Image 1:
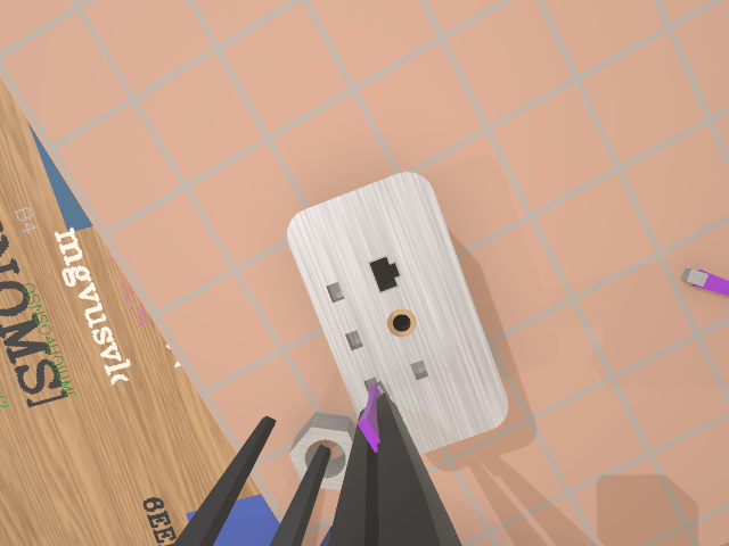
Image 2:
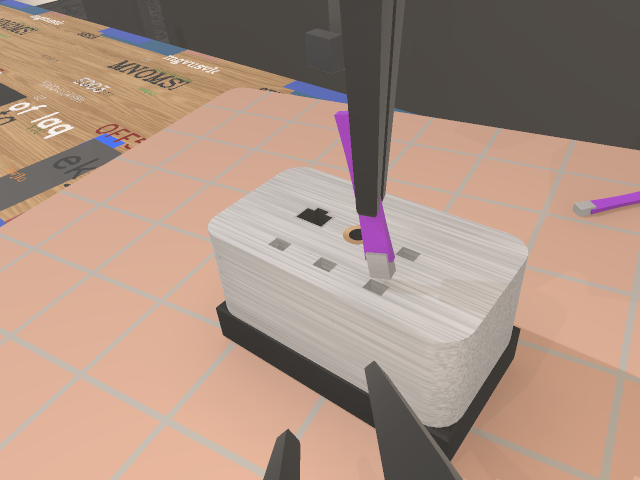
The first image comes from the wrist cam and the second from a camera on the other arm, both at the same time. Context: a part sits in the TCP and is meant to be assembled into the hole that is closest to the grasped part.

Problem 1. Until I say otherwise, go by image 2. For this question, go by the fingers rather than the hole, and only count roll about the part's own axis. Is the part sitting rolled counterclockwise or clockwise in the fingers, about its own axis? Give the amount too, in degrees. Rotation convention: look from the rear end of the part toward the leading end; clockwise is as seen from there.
clockwise, 8°
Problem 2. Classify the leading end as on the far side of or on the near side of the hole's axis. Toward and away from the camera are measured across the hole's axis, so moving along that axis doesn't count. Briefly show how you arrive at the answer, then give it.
Image 2: leading end at [383, 274], hole at [375, 287]
Image 1: leading end at [380, 391], hole at [372, 387]
Let g be the gap along the axis, d the offset away from image 2's camera, and s the offset to the right in image 2
s ≈ 2.3 mm
In image 2 it looks 3.9 mm out along the axis: 0.74 g + 0.68 d - 0.01 s = 3.9
In image 1 it looks 1.6 mm out along the axis: 0.38 g - 0.75 d + 0.55 s = 1.6
Solving: g = 3.9 mm, d = 1.5 mm
So: far side
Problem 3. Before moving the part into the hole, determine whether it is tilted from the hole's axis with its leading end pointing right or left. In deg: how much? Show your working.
Leading end at [383, 274]
10 mm back along its center line: [377, 247]
If it were straight, that would be at [383, 249]
The difference has a component of 5.3 px left
At about 3.36 px/mm, that's 5.3 / 3.36 = 1.6 mm
Its rear end leans asin(1.6 / 10) = 9° that way, so its leading end points right
So: right, 9°
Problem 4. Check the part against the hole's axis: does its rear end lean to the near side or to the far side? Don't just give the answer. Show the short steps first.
If it were straight, the part would be seen about 49° from end-on
It's seen about 55° from end-on
Its rear end leans 55 - 49 = 6° to the far side, so its leading end points to the near side
So: far side
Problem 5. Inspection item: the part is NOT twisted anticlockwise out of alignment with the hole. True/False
False
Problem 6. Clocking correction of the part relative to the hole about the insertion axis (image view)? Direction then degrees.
CW 11 deg
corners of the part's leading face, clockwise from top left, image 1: [370, 386], [380, 380], [389, 395], [379, 402]
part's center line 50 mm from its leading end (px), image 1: [371, 432]
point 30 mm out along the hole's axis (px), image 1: [372, 423]
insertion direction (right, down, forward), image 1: [0.01, -0.13, 0.99]
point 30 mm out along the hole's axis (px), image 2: [374, 207]
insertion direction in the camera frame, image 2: [0.07, 0.79, 0.61]
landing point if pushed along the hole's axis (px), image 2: [383, 283]
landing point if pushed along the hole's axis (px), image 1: [379, 387]
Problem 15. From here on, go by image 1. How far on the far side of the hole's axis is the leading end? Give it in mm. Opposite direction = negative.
0.2
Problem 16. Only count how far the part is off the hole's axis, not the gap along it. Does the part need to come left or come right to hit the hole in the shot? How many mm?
Left, 2.8 mm
